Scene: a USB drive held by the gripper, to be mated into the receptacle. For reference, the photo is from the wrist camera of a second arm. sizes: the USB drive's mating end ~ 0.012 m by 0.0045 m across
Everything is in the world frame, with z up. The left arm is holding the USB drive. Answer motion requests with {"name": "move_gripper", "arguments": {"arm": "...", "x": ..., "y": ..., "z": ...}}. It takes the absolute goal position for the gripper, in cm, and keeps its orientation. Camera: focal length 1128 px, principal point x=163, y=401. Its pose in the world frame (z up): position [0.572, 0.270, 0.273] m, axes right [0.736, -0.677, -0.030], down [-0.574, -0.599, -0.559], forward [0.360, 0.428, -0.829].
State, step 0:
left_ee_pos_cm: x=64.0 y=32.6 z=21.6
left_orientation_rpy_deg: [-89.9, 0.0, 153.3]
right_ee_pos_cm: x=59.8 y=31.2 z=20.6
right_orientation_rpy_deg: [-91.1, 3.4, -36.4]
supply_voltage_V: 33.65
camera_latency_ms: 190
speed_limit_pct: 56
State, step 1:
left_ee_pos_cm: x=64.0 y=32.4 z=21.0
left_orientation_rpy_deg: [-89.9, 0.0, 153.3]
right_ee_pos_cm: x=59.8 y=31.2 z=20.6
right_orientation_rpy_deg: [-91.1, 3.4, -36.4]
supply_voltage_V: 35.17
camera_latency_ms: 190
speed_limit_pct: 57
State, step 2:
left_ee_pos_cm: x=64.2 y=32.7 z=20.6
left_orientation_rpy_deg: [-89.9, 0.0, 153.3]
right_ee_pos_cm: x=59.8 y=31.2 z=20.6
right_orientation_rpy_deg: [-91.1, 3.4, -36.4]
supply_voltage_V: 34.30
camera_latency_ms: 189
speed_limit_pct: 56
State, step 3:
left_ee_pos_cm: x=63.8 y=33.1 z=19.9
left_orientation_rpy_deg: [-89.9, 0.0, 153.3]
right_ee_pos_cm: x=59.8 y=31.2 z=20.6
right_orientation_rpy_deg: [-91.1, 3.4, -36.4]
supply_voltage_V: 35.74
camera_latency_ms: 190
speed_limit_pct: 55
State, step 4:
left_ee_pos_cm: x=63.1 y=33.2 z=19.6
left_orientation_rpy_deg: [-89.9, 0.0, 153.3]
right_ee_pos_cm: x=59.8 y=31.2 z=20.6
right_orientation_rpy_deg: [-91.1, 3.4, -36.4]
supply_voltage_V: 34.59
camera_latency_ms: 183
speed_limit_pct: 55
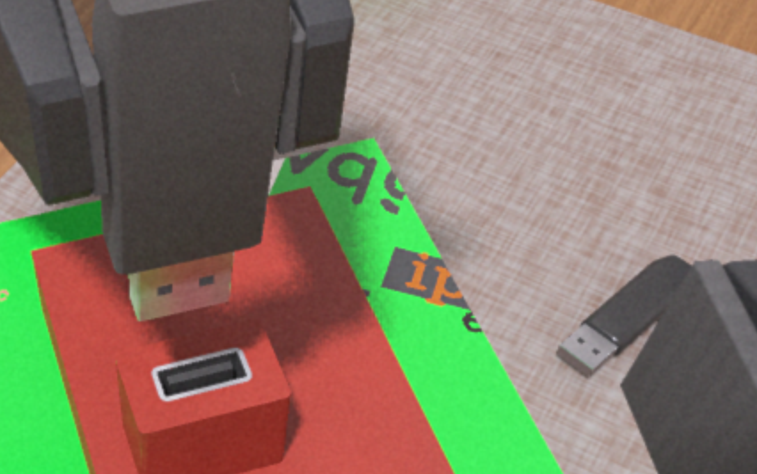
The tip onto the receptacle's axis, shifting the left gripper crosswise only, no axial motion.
{"name": "move_gripper", "arguments": {"arm": "left", "x": 63.5, "y": 33.2, "z": 19.6}}
